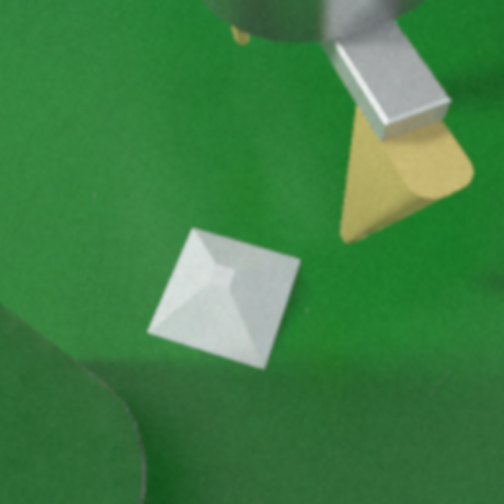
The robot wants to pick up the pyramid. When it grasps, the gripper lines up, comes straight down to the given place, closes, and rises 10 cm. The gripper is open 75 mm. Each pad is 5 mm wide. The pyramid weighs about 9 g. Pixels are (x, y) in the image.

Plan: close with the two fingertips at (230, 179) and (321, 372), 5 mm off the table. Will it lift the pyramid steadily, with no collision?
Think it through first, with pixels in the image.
Way in: clear.
The fingers overlap it by 4 mm from their tips.
They meet a corner or a slope.
That's too steep for friction to hold.
Answer: No.
